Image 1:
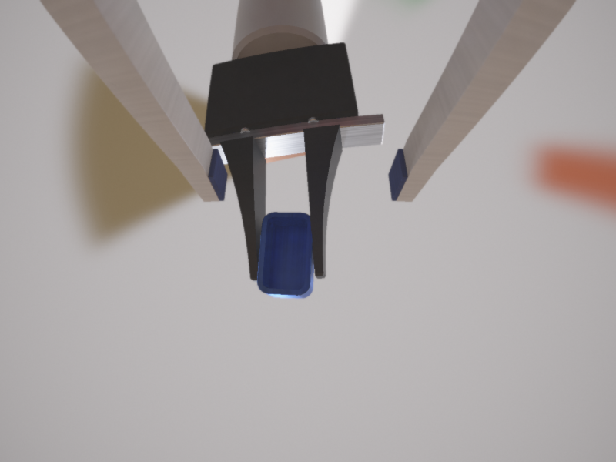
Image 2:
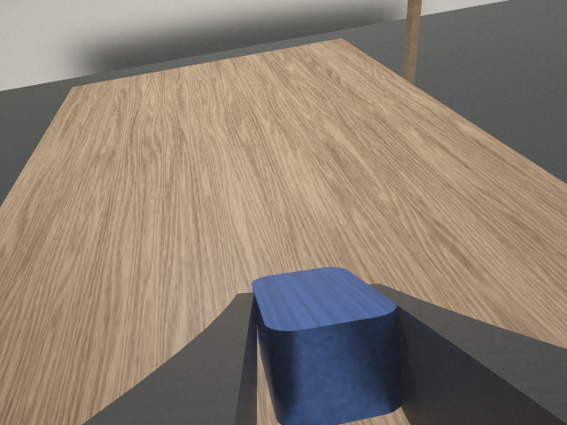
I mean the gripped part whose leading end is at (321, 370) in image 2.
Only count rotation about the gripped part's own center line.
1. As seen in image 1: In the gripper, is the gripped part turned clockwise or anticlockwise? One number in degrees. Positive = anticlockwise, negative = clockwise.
-6
